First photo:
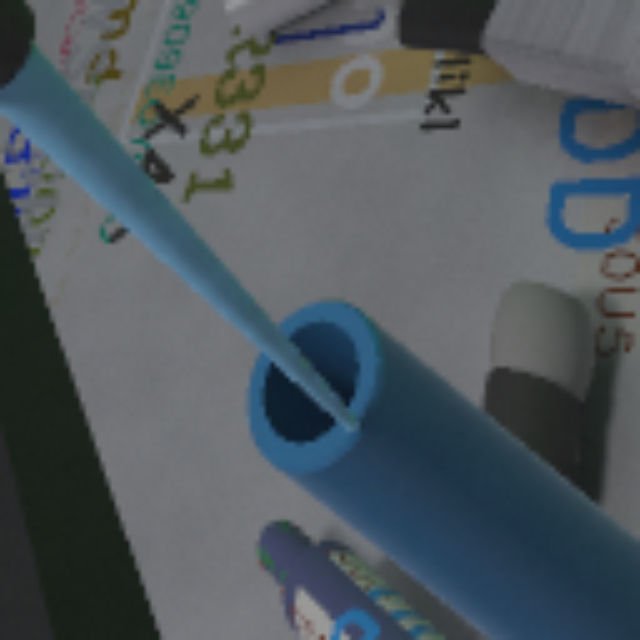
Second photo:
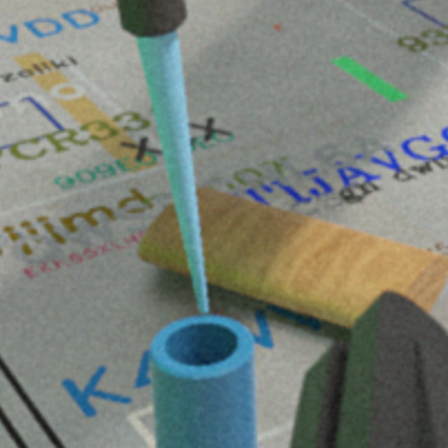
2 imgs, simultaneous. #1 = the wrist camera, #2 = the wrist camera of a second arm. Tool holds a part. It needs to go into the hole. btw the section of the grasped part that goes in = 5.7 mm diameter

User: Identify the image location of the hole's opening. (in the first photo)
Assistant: [310, 380]
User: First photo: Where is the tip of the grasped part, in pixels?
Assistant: [353, 425]
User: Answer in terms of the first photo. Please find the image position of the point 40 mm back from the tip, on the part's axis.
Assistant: [31, 92]
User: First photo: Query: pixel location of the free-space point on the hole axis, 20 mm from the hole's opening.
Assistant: [140, 243]
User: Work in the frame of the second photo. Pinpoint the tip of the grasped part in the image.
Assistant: [204, 311]
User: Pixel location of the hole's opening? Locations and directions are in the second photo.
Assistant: [201, 344]
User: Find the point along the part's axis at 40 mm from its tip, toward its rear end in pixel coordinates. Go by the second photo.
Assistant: [159, 54]
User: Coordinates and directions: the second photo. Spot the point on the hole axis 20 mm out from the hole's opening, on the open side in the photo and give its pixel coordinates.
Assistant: [195, 218]
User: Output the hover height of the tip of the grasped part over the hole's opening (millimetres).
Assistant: 0.6 mm
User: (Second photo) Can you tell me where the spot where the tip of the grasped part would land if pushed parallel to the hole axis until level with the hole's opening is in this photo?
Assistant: [204, 314]
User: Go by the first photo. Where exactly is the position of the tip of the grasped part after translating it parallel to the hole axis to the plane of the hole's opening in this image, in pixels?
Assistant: [358, 429]
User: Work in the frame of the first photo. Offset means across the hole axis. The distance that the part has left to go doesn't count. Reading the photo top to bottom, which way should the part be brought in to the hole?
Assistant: Toward the top
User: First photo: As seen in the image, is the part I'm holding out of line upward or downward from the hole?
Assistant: downward
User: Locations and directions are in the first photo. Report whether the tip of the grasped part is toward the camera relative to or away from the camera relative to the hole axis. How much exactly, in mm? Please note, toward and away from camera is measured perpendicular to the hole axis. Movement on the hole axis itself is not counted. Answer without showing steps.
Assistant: toward, 7.1 mm
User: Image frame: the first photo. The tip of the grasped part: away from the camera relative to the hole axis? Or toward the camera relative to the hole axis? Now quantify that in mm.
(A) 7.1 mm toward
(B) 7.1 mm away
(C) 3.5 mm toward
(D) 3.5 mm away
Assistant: A
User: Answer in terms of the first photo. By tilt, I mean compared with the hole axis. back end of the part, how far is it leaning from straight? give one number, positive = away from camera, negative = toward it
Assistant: -2°
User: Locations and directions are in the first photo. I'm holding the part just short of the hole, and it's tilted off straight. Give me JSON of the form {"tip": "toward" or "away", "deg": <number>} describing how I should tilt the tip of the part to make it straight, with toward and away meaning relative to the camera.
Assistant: {"tip": "toward", "deg": 2}
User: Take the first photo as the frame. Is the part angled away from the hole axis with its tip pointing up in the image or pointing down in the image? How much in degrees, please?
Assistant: down, 6°
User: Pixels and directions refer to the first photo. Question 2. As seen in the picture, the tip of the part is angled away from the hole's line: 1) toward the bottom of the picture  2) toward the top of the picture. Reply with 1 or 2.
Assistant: 1
